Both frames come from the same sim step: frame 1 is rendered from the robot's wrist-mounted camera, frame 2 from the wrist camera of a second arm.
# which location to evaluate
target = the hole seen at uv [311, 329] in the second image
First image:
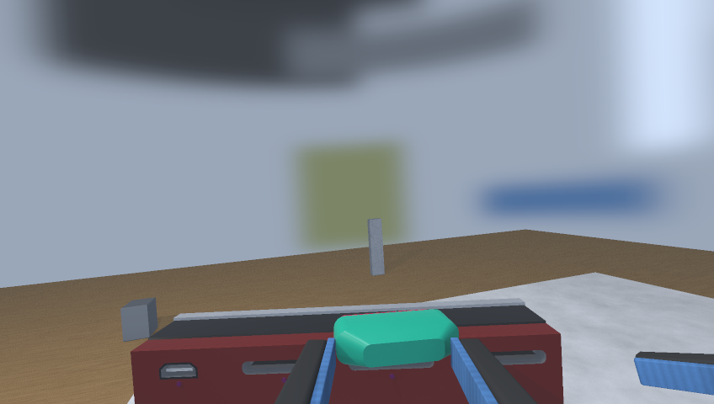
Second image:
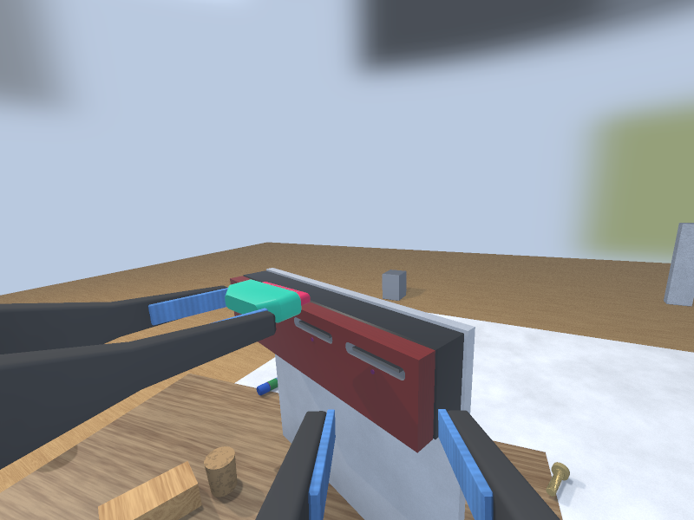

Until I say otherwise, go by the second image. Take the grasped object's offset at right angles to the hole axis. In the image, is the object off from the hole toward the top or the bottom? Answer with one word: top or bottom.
top
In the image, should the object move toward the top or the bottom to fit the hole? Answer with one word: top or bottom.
bottom
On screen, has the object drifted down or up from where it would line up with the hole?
Up
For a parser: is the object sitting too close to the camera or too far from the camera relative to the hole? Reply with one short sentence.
It is too close to the camera.
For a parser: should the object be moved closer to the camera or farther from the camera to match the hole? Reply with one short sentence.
It should be moved farther from the camera.
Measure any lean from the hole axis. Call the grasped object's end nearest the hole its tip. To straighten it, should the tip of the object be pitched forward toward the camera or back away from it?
The tip should be pitched forward toward the camera.
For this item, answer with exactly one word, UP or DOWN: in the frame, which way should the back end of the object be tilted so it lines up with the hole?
UP
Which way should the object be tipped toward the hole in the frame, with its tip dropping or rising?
dropping
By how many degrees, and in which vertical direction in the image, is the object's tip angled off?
4° up
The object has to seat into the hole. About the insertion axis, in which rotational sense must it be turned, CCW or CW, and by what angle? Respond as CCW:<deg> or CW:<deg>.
CCW:2
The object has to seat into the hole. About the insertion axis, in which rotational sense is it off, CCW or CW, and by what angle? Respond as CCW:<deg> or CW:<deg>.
CW:2
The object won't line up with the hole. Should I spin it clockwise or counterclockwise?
Spin it 2° counterclockwise.
